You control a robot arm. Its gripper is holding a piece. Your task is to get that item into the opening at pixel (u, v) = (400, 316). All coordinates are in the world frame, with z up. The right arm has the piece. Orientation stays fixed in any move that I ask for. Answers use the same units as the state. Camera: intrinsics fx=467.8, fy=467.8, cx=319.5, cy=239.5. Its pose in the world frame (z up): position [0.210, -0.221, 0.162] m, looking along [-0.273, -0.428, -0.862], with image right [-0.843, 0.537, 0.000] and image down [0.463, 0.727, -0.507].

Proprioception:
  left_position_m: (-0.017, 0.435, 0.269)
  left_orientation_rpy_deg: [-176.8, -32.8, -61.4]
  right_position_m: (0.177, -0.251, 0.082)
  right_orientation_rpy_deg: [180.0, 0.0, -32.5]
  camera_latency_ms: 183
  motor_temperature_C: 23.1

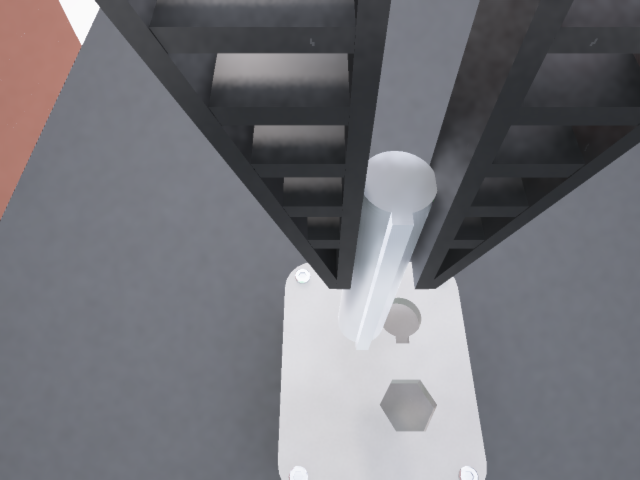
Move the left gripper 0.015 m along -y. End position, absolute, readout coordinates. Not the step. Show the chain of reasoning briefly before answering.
Now at (-0.017, 0.435, 0.269)
Move by (0.000, -0.015, 0.000)
x: -0.017 + 0.000 = -0.017
y: 0.435 - 0.015 = 0.420
z: 0.269 + 0.000 = 0.269
=> (-0.017, 0.420, 0.269)

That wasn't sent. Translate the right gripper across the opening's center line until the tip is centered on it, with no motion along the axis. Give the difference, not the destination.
(-0.016, 0.001, 0.000)
